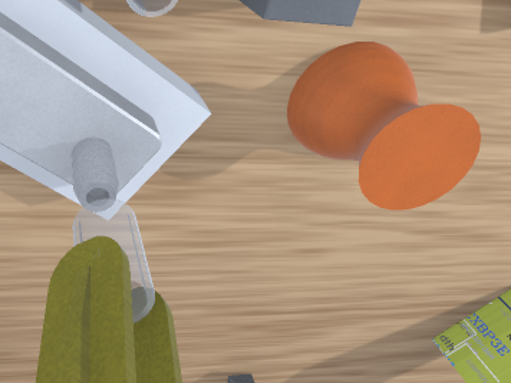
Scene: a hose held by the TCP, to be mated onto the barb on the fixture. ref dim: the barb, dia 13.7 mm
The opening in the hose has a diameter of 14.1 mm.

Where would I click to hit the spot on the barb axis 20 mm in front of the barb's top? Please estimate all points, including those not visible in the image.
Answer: (104, 249)
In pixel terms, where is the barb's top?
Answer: (97, 197)
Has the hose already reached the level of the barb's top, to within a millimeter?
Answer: no
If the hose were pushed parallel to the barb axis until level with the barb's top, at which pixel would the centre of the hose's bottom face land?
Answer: (101, 203)
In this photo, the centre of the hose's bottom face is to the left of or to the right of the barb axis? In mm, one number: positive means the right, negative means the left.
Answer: 0.9
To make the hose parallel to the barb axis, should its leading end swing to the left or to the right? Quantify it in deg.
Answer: 1 degree right
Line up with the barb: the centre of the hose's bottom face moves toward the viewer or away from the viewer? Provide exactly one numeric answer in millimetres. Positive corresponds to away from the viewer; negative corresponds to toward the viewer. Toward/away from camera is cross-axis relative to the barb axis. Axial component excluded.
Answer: -2.3
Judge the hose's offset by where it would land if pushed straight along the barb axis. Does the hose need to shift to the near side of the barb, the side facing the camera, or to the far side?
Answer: near
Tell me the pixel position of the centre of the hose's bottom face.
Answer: (104, 223)
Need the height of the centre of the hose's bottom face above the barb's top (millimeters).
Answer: 8.5
